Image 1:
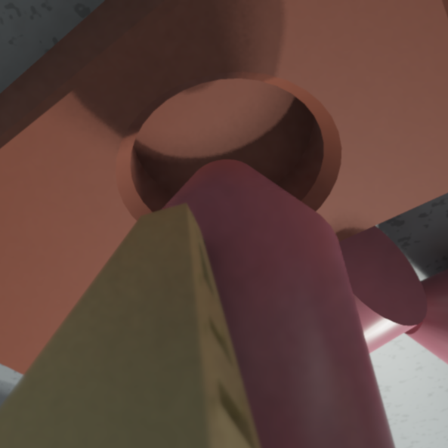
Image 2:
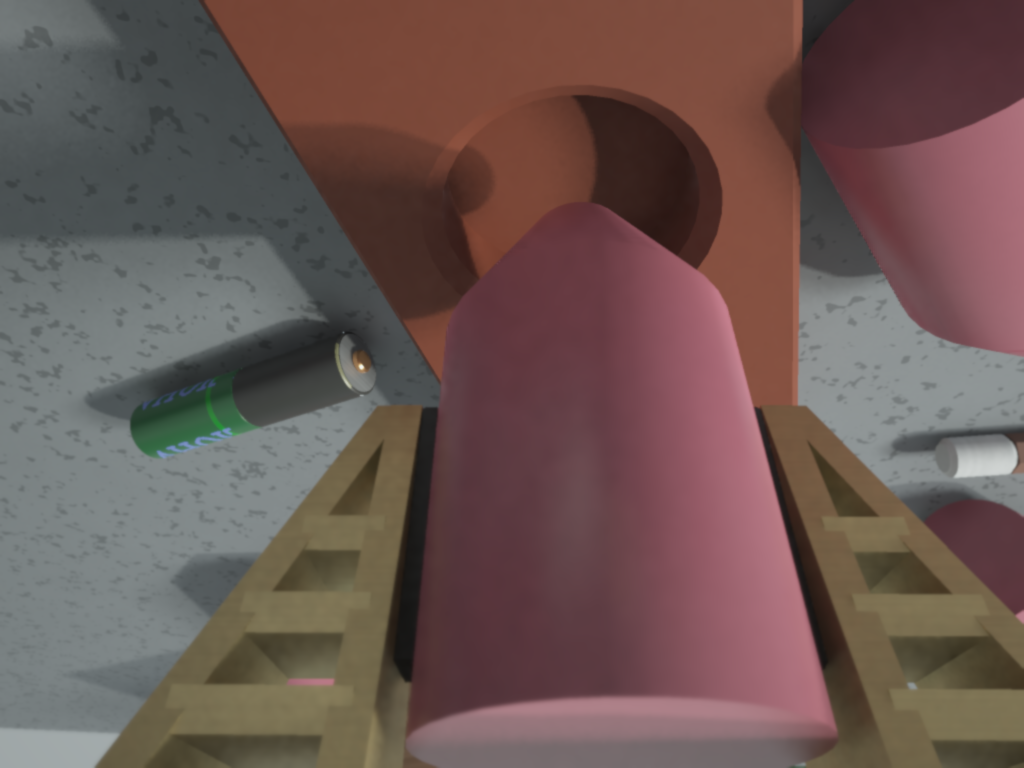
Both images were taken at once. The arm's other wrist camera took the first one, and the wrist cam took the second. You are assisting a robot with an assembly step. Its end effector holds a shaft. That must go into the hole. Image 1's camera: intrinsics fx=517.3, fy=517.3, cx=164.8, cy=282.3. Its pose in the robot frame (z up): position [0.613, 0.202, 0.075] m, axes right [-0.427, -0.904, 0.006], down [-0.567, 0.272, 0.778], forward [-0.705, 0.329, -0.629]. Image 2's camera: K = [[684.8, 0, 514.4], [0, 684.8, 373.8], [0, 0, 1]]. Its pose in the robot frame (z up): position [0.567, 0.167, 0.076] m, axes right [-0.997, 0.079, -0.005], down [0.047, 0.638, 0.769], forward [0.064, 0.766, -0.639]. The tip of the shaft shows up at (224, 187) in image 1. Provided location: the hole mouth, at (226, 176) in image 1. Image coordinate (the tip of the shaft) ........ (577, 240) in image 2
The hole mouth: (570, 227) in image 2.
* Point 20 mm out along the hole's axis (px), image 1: (240, 285)
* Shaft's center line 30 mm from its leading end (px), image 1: (241, 374)
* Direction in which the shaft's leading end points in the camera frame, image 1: [0.01, -0.78, 0.63]
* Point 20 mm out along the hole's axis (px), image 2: (580, 370)
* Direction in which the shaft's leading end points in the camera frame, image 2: [0.01, -0.78, 0.63]
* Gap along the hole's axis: 1.2 mm
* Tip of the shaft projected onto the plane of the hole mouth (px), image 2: (577, 233)
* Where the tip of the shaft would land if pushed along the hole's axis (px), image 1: (223, 182)
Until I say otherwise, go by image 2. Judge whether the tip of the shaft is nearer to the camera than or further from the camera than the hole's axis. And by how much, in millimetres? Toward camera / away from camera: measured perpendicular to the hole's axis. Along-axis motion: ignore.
Further, 0.8 mm
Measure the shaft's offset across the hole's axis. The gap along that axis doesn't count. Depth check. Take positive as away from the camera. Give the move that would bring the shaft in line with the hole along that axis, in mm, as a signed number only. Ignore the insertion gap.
-0.8
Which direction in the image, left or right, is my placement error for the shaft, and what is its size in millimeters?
Right, 0.7 mm
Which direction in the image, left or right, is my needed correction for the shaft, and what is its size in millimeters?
Left, 0.7 mm
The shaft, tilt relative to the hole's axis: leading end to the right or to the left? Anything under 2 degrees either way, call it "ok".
ok
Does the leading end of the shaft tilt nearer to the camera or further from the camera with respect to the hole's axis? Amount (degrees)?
Nearer, 1 degree
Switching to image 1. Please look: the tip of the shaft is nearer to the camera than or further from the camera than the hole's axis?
Further
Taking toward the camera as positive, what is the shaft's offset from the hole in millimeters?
-0.9 mm
